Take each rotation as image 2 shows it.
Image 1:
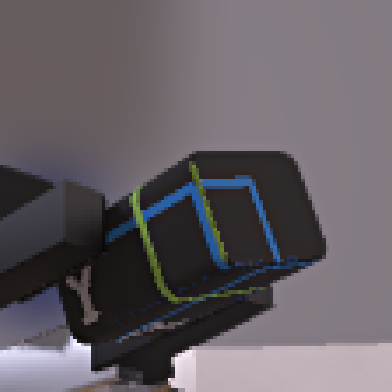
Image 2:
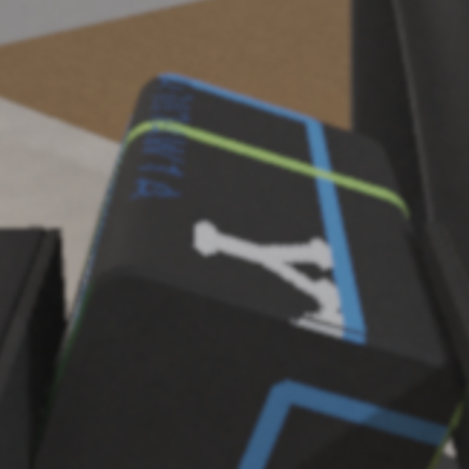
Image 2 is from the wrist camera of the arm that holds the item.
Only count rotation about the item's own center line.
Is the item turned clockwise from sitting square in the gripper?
Yes

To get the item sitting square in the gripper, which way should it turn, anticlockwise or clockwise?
Anticlockwise
